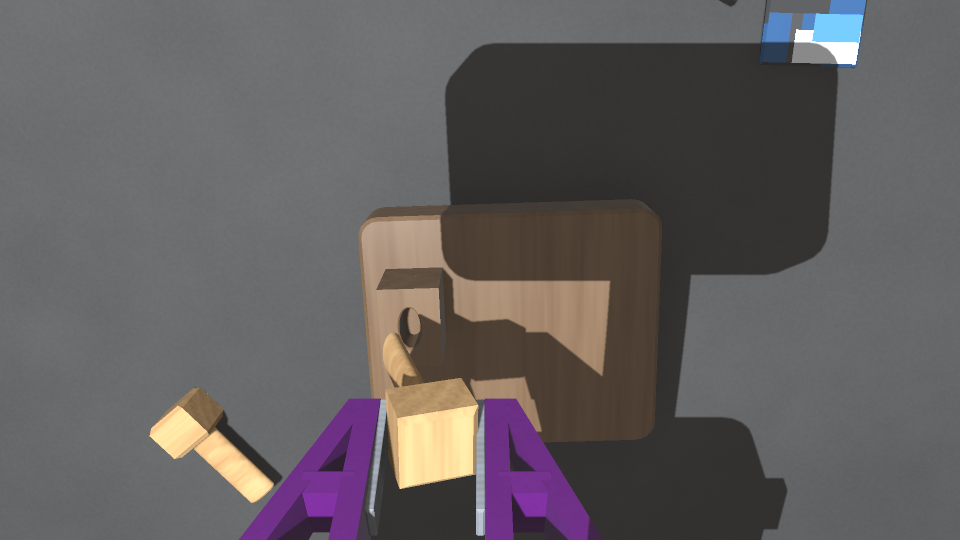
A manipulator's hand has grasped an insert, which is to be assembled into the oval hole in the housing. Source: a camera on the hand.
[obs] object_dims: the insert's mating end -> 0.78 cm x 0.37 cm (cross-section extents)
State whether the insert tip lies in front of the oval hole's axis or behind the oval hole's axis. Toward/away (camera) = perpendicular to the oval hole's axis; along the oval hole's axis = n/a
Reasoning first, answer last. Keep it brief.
Leading end at x=393, y=352, oval hole at x=409, y=328
Gap along the axis ≈ 18.9 mm
Pushed straight in, it lands at x=404, y=314
Its miss has a component of 11.5 px toward the viewer
Scale that way ≈ 4.79 px/mm
Offset = 11.5 / 4.79 = 2.4 mm
Answer: in front
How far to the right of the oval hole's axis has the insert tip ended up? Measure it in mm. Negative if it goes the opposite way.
-1.8
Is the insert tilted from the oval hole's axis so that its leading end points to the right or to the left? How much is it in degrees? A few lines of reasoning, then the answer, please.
Leading end at x=393, y=352
30 mm back along its center line: x=440, y=449
If it were straight, that would be at x=366, y=441
The difference has a component of 73.8 px to the right
At about 7.6 px/mm, that's 73.8 / 7.6 = 9.7 mm
Its back end leans asin(9.7 / 30) = 19° that way, so its leading end points to the left
Answer: 19 degrees left
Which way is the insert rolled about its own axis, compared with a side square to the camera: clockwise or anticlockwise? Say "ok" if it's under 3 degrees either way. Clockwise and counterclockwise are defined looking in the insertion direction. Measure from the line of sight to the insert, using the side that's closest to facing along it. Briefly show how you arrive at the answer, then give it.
Across its leading end, its midline runs from x=384, y=353 to x=401, y=351
Square to the camera, that would run from x=385, y=356 to x=400, y=348
So it's rolled about 21° clockwise
Answer: clockwise
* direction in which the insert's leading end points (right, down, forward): [-0.32, -0.33, 0.89]
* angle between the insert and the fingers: 25 degrees
